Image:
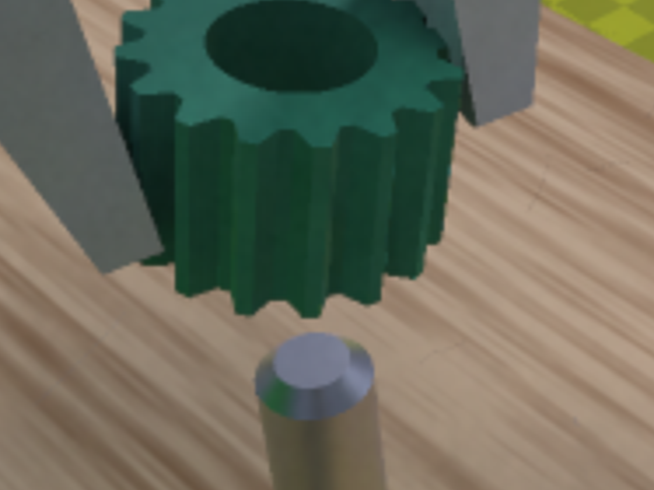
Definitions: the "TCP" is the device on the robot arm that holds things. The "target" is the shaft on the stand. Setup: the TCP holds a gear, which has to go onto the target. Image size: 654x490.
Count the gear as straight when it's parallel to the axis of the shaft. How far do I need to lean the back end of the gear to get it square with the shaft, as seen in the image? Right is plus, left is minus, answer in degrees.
-9°
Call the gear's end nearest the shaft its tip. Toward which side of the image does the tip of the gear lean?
Left
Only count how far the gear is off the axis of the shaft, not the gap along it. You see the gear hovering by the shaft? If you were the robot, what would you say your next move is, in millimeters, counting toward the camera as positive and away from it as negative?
-3.1 mm
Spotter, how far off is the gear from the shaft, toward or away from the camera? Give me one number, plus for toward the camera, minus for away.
+3.1 mm
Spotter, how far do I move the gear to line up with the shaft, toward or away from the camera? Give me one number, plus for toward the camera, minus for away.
-3.1 mm
